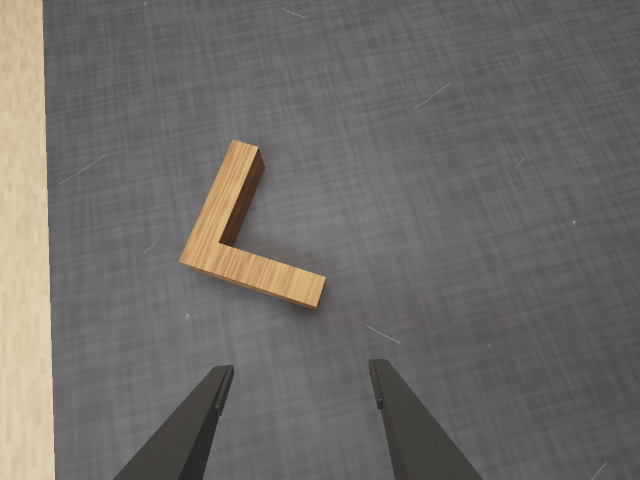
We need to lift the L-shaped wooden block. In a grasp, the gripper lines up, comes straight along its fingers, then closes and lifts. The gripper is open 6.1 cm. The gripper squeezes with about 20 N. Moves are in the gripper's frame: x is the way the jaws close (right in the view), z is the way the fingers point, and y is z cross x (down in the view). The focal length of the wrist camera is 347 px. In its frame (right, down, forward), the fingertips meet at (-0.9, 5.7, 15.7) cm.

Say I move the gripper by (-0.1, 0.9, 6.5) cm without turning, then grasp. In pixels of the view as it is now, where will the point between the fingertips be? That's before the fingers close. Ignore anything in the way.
(304, 308)

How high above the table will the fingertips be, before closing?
0.8 cm

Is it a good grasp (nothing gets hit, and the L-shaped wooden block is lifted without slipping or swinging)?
No.
